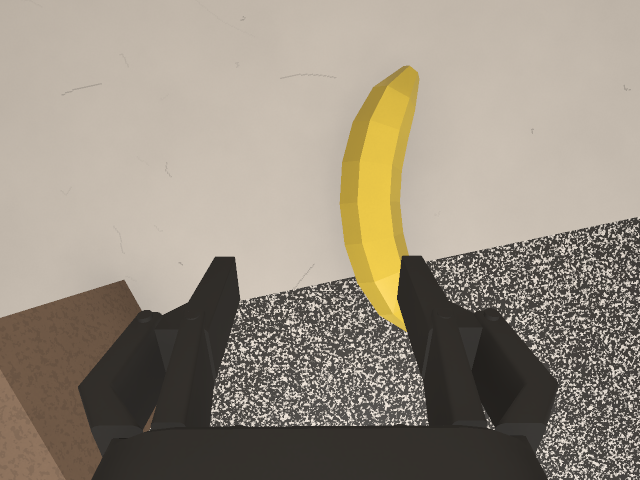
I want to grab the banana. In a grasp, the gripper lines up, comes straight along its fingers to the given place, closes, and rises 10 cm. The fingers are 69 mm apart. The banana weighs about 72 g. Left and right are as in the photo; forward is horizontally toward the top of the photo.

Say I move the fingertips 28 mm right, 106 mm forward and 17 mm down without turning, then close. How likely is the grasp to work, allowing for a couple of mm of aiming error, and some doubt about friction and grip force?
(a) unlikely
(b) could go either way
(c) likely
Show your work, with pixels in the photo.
Open fingertips: (304, 42) and (455, 42)
Their height above the table: 39 mm
Way in: clear.
Between the pads: nothing. They close 21 mm to the side of it.
Answer: a
